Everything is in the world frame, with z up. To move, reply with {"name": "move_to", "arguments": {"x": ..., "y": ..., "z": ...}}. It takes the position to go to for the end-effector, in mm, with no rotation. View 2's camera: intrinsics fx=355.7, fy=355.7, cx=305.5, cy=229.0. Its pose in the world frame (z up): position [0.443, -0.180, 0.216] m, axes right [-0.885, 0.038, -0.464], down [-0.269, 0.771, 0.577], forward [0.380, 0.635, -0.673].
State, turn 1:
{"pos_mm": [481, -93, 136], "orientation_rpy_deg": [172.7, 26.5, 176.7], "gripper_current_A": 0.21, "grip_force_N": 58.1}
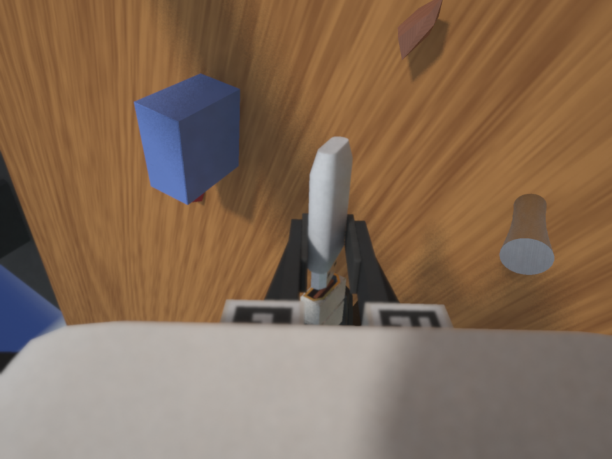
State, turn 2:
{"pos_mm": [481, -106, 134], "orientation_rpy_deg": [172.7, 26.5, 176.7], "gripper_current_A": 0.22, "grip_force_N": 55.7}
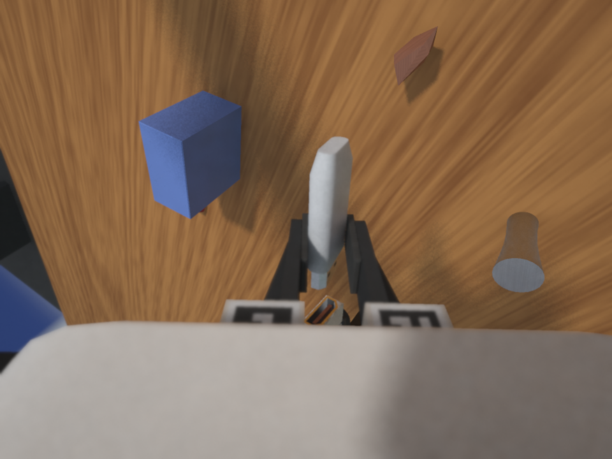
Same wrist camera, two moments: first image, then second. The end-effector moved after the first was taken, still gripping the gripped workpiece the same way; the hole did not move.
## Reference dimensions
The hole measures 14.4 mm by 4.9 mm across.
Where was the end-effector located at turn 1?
[481, -93, 136]
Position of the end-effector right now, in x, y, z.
[481, -106, 134]
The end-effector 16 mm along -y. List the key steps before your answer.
Now at [481, -106, 134]
Move by [0, -16, 0]
x: 481 + 0 = 481
y: -106 - 16 = -122
z: 134 + 0 = 134
So: {"name": "move_to", "arguments": {"x": 481, "y": -122, "z": 134}}
